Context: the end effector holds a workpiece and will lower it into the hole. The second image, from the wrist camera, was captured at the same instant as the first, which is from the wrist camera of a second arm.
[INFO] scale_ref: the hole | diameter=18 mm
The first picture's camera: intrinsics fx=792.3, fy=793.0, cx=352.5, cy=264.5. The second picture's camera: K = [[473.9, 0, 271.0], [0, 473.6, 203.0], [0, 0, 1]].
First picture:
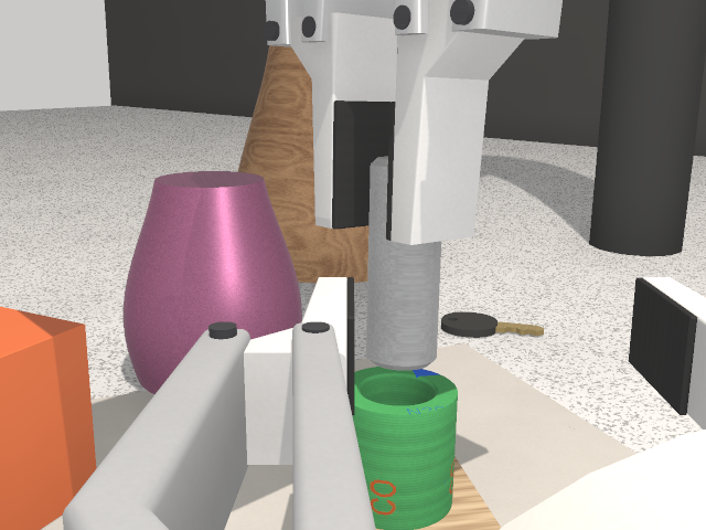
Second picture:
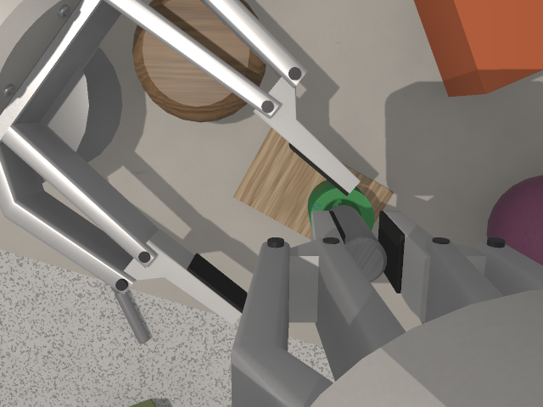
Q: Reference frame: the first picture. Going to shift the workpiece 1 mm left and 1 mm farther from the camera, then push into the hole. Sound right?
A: Not yet. Tilt the workpiece's rear end 4 degrees closer to the camera, pivoting on its tip. Then make that move, and slide it straight in.

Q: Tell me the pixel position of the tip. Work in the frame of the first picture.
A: [401, 361]

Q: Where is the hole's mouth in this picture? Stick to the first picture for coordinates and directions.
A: [397, 388]

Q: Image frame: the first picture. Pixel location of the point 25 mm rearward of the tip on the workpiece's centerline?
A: [404, 258]

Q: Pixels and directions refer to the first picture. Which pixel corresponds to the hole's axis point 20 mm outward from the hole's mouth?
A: [399, 309]

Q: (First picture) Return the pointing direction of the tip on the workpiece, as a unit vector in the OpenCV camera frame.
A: [-0.02, 0.98, 0.20]

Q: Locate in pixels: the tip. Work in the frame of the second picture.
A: [341, 223]

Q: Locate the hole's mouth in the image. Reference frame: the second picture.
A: [342, 219]

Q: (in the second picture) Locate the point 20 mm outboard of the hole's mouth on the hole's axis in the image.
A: [347, 230]

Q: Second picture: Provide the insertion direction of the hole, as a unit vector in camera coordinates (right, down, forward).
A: [0.04, -0.19, 0.98]

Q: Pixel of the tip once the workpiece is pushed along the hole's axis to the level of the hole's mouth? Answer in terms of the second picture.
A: [340, 219]

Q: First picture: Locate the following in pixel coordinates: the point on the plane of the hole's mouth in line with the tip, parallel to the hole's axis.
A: [400, 389]
